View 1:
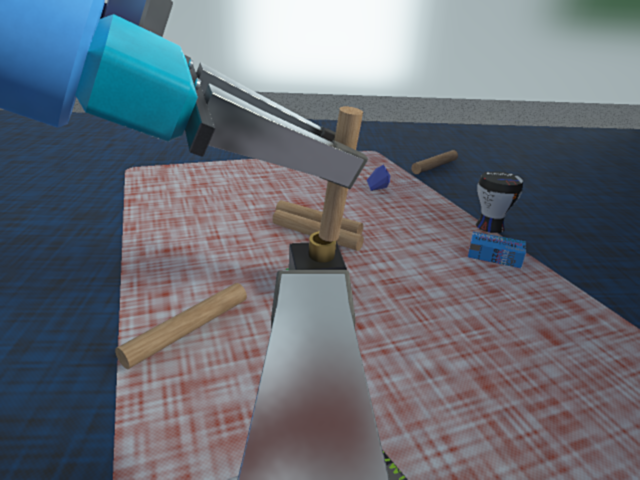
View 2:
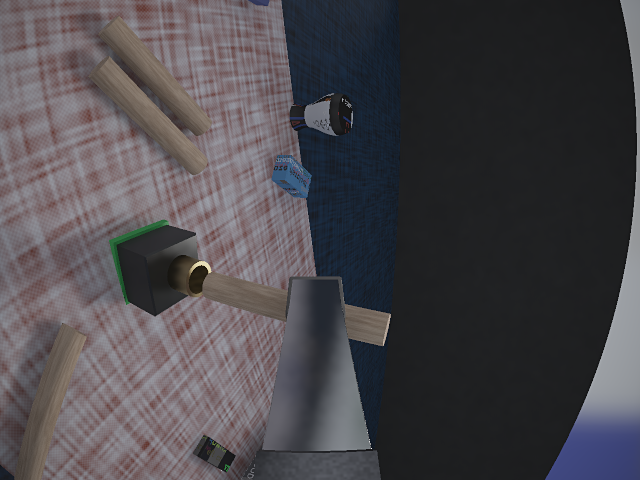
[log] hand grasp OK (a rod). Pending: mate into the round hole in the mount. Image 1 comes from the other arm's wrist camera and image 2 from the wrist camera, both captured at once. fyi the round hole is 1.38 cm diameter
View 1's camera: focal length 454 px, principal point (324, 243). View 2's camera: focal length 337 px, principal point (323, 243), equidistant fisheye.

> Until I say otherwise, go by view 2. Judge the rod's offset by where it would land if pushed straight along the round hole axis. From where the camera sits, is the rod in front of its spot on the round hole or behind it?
behind
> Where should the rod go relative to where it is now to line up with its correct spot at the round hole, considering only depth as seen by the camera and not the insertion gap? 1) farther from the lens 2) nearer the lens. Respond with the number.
2
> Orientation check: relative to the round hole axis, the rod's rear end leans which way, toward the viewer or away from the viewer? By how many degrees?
away, 3°
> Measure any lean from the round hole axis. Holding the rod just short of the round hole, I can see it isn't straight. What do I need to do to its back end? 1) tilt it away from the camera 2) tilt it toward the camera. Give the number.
2
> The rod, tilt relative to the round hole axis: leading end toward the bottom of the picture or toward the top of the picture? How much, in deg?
down, 3°
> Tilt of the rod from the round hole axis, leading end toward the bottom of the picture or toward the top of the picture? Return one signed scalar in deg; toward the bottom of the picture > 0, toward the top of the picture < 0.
3
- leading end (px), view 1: (328, 235)
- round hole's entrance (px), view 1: (322, 238)
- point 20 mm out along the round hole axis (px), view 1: (324, 212)
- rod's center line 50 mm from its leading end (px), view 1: (341, 164)
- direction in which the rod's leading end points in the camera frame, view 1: [-0.15, 0.83, 0.55]
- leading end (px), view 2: (210, 285)
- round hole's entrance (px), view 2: (199, 279)
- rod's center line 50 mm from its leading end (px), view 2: (309, 312)
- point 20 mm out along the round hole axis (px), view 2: (232, 291)
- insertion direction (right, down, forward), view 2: [-0.91, -0.21, 0.36]
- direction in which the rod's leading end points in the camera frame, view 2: [-0.94, -0.17, 0.30]
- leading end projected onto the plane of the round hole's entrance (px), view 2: (204, 282)
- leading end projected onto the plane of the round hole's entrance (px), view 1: (328, 241)
